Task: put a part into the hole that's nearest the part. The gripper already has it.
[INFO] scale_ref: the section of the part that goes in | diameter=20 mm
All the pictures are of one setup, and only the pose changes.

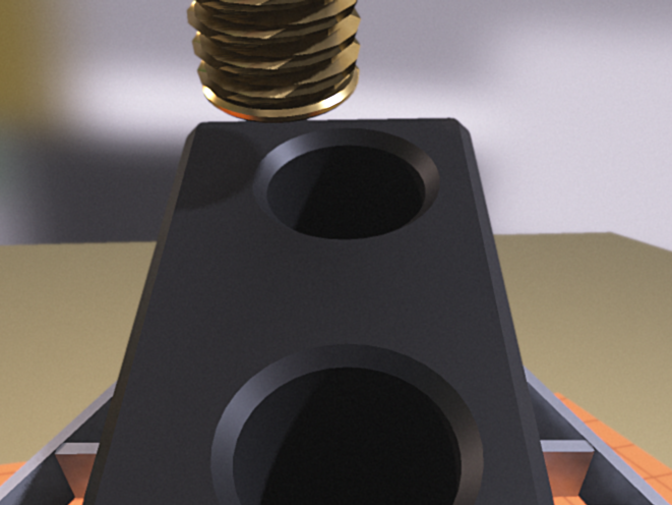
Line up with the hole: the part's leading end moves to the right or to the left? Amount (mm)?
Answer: Right, 7.6 mm
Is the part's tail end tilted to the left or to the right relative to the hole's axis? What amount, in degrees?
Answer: 0°
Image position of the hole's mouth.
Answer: [345, 178]
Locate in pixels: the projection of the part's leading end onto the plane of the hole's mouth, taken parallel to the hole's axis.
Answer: [287, 156]
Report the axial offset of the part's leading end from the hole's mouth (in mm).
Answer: 10.0 mm

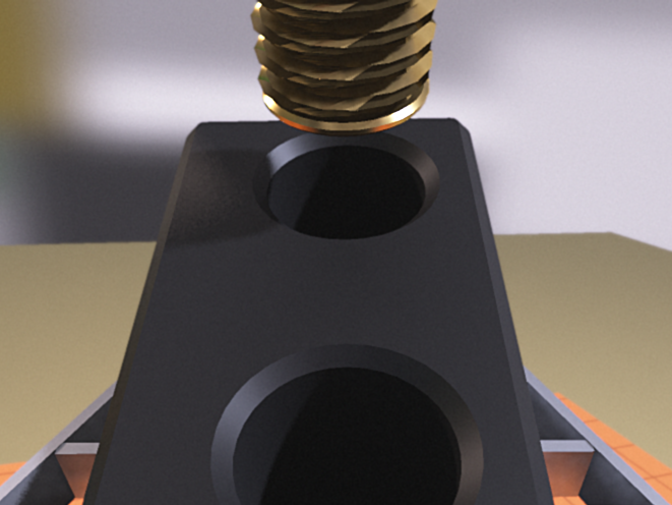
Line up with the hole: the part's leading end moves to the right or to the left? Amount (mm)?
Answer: 0.0 mm
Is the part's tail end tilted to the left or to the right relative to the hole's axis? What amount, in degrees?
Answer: 0°
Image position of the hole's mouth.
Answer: [345, 178]
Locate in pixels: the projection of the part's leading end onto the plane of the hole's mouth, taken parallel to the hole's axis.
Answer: [346, 179]
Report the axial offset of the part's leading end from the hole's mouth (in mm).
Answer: 11.7 mm

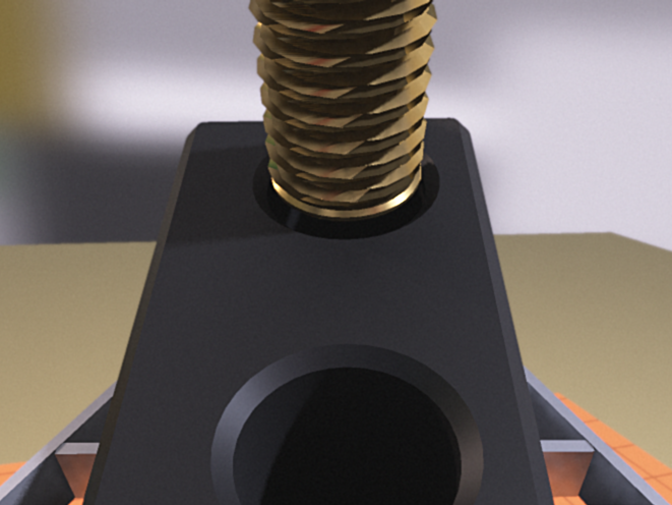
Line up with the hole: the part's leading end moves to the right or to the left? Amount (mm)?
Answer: 0.0 mm
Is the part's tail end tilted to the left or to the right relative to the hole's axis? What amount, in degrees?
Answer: 0°
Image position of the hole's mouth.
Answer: [345, 178]
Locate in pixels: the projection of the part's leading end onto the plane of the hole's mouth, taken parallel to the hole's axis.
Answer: [345, 178]
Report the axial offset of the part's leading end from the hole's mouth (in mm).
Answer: 0.1 mm
